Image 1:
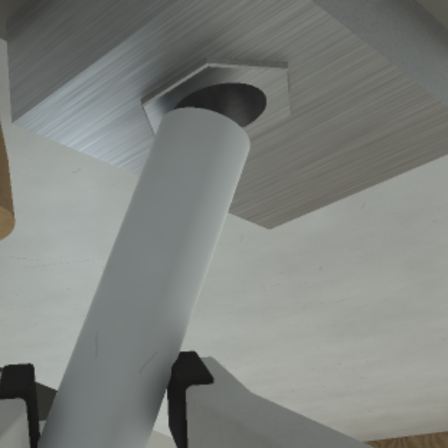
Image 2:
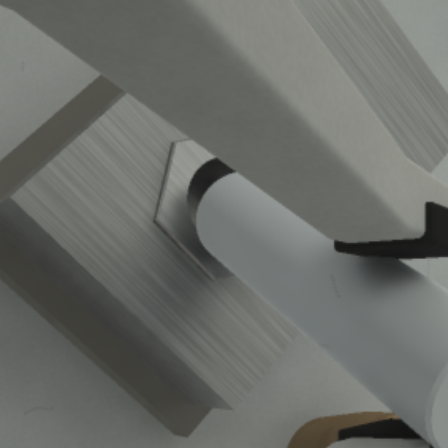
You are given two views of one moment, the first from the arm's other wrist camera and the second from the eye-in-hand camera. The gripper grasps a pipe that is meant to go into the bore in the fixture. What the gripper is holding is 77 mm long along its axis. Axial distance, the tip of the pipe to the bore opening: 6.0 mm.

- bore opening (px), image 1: (218, 111)
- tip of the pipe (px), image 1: (204, 136)
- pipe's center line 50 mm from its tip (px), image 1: (119, 368)
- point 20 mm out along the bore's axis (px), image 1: (231, 201)
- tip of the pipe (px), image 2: (241, 217)
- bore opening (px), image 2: (232, 203)
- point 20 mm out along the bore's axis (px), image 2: (279, 187)
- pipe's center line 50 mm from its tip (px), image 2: (376, 316)
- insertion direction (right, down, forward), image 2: [-0.60, 0.03, 0.80]
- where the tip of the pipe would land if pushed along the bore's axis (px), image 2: (228, 221)
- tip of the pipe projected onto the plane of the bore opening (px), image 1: (200, 110)

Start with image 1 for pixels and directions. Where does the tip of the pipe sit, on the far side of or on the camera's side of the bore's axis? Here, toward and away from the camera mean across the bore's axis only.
camera's side

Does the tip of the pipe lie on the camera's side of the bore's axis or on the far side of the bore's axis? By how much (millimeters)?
camera's side, 1.7 mm

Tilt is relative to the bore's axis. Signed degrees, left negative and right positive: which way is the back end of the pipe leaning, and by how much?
-24°

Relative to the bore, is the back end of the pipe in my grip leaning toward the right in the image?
No

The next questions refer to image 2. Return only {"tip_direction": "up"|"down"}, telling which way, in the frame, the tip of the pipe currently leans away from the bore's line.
{"tip_direction": "up"}

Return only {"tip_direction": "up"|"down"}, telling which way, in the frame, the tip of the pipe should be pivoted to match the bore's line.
{"tip_direction": "down"}
